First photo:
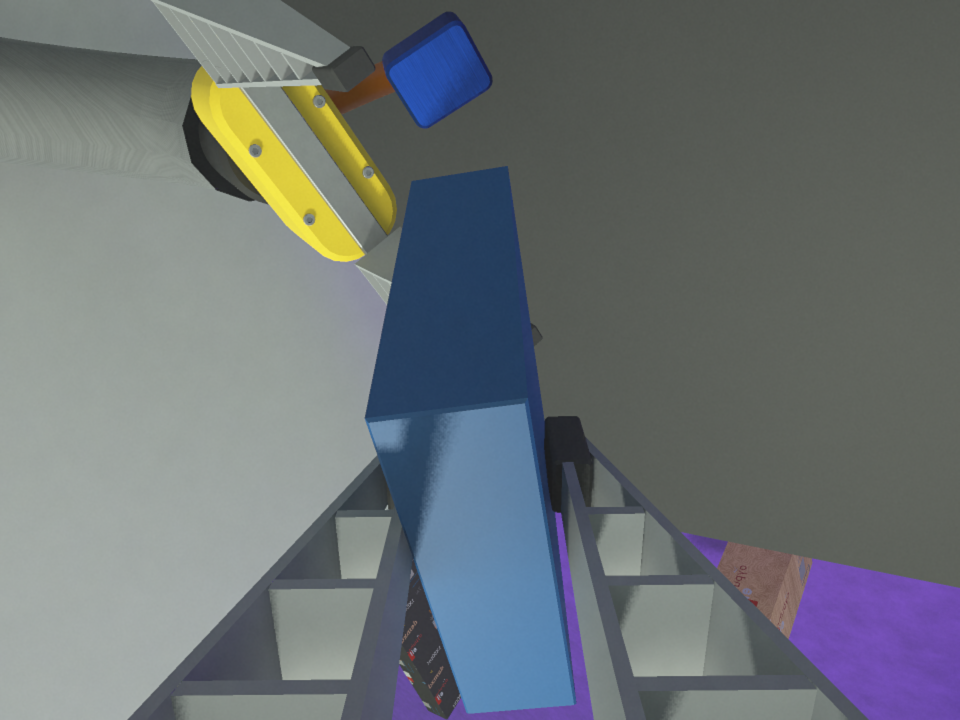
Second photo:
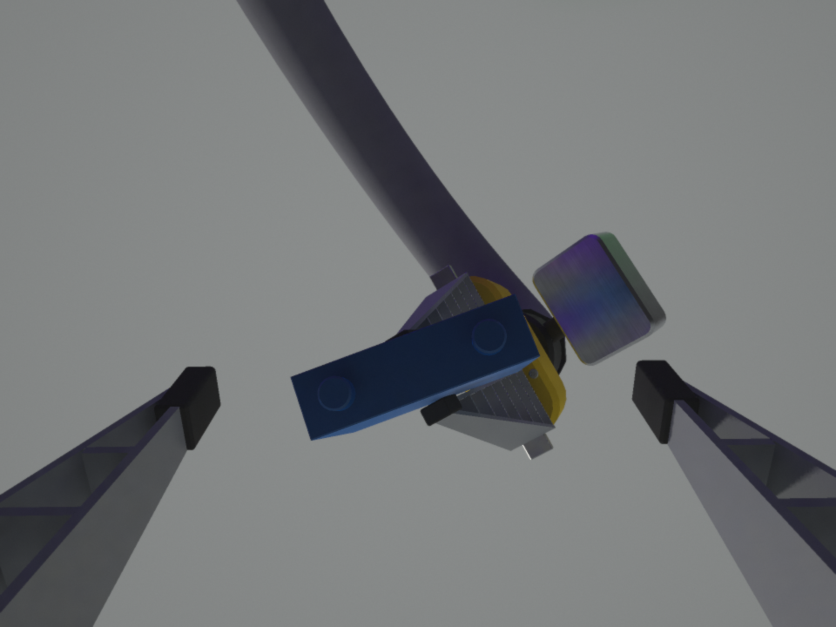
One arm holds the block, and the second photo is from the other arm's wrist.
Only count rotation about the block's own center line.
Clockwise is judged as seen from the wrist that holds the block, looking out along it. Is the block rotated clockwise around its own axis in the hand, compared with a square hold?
No
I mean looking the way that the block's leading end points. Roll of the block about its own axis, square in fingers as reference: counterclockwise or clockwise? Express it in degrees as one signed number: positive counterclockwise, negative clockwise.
+8
